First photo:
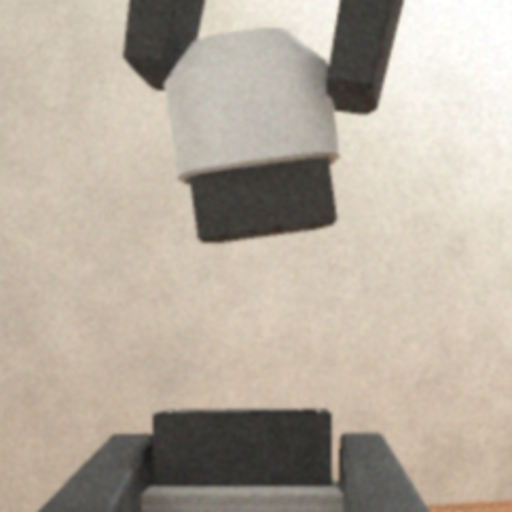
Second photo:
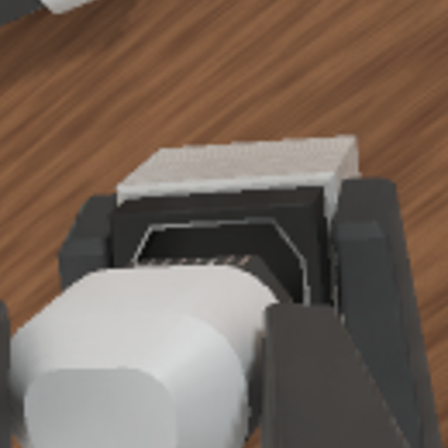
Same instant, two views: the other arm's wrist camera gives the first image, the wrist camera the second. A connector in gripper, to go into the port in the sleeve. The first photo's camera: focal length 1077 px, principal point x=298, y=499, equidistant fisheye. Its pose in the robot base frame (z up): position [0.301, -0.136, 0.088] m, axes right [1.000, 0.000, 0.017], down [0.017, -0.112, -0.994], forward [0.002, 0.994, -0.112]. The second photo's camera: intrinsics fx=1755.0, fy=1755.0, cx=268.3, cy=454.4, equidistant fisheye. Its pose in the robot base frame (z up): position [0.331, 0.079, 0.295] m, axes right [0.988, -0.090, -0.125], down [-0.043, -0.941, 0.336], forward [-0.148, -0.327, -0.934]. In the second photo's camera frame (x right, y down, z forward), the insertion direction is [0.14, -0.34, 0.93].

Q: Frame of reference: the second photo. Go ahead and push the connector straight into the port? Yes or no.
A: No. Tilt the connector's tail end 7° right and 4° up in the image, pivoting on its leading end. Shift the connector 3.2 mm left and 2.9 mm down in the image. Then push it straight in.
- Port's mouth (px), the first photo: x=245, y=410
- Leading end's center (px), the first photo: x=267, y=233
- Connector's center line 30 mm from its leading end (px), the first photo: x=242, y=49
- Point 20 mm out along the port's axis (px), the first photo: x=245, y=280
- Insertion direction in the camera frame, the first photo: [0.00, 0.99, 0.11]
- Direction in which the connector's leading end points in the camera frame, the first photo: [0.14, 0.98, 0.16]
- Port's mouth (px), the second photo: x=216, y=277
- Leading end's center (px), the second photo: x=202, y=313
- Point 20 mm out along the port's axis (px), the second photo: x=186, y=318
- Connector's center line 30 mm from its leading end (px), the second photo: x=106, y=413
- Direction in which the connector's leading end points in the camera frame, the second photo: [0.27, -0.39, 0.88]
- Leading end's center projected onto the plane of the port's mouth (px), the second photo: x=241, y=255
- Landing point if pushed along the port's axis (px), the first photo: x=267, y=409
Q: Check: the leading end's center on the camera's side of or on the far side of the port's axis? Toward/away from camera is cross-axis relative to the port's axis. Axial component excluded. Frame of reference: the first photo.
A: Far side
